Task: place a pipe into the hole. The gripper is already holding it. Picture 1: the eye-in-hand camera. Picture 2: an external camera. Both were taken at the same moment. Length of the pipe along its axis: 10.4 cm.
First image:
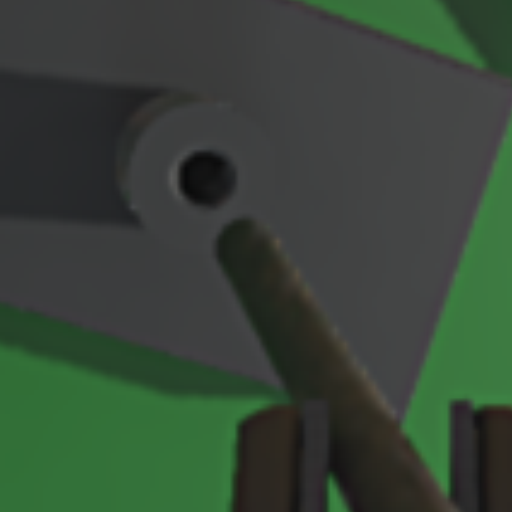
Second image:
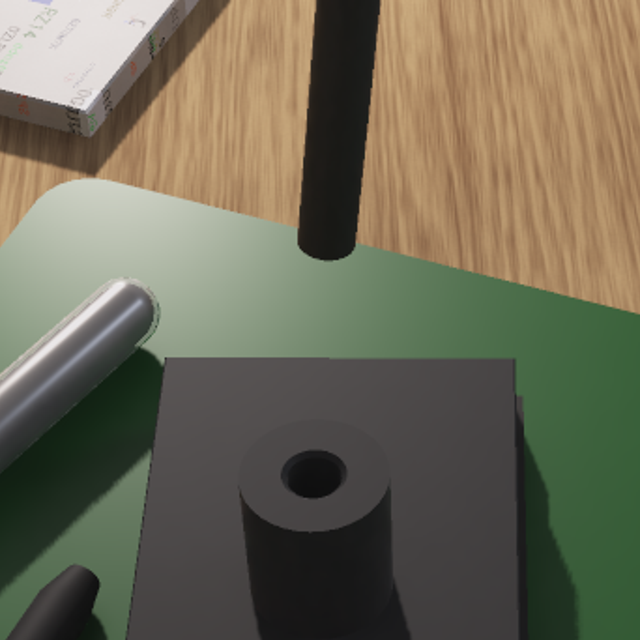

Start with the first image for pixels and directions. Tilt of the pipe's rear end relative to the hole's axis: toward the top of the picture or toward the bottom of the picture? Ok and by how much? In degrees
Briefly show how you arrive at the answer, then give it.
Leading end at (245, 247)
50 mm back along its center line: (323, 379)
If it were straight, that would be at (320, 320)
The difference has a component of 59.4 px toward the bottom of the picture
At about 9.84 px/mm, that's 59.4 / 9.84 = 6.0 mm
Its rear end leans asin(6.0 / 50) = 7° that way, so its leading end points toward the top of the picture
=> down, 7°

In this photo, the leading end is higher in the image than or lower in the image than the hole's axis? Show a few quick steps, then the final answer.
Leading end at (245, 247), hole at (204, 178)
Gap along the axis ≈ 45.5 mm
Pushed straight in, it lands at (200, 203)
Its miss has a component of 25.1 px toward the bottom of the picture
Scale that way ≈ 6.61 px/mm
Offset = 25.1 / 6.61 = 3.8 mm
=> lower
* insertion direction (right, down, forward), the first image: [-0.25, -0.17, 0.95]
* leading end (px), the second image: (326, 241)
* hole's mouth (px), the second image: (314, 474)
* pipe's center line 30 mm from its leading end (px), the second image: (343, 52)
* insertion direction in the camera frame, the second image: [0.05, 0.66, 0.75]
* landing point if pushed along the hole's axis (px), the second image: (339, 470)
